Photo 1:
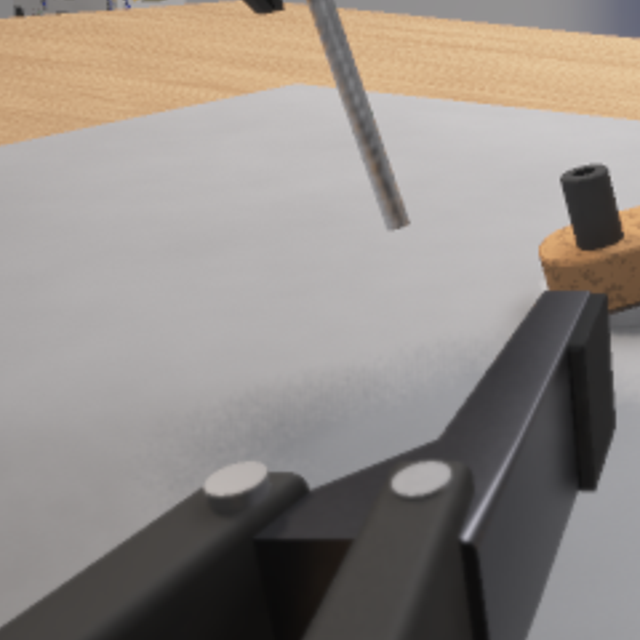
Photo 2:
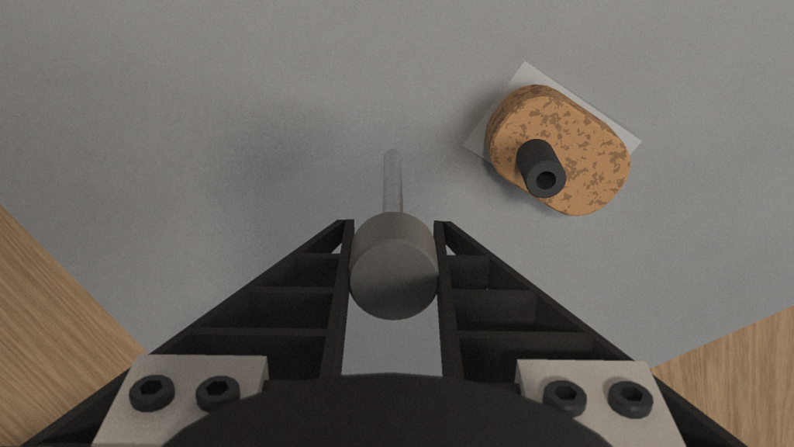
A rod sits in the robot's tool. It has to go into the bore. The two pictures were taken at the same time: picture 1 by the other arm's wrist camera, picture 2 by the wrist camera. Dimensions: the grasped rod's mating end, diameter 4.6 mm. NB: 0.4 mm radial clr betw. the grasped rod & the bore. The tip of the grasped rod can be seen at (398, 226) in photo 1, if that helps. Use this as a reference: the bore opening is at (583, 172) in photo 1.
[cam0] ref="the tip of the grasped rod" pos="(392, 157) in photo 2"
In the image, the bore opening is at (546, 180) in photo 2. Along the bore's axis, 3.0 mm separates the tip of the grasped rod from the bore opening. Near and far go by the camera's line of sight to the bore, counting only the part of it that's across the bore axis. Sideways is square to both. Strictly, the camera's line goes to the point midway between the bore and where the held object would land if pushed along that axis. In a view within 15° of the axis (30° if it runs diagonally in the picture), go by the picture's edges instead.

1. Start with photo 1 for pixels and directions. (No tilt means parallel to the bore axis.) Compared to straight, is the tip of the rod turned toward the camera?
Yes
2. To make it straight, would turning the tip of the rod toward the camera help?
No
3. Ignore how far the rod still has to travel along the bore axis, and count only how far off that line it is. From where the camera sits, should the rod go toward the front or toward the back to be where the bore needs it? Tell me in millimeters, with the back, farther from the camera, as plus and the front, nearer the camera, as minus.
+15 mm
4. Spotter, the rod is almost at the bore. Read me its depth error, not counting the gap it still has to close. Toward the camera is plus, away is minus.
+15 mm
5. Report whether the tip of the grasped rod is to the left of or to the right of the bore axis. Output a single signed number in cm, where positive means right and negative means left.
-3.9
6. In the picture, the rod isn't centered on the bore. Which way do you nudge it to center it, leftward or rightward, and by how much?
Rightward, 39 mm
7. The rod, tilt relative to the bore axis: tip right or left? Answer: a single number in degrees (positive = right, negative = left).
+1.6
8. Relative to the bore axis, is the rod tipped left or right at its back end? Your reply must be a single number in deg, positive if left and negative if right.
+1.6
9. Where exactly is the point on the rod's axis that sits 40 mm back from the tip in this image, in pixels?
(329, 28)
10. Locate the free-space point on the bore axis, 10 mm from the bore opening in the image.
(573, 129)
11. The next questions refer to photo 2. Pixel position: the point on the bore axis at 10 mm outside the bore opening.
(553, 196)
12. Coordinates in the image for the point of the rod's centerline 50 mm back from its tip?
(393, 239)
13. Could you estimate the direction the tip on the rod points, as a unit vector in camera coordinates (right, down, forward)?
[-0.01, -0.40, 0.92]
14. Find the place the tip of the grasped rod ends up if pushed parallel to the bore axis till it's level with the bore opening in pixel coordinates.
(392, 152)
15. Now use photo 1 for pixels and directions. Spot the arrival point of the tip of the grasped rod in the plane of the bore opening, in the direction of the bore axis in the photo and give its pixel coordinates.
(403, 240)
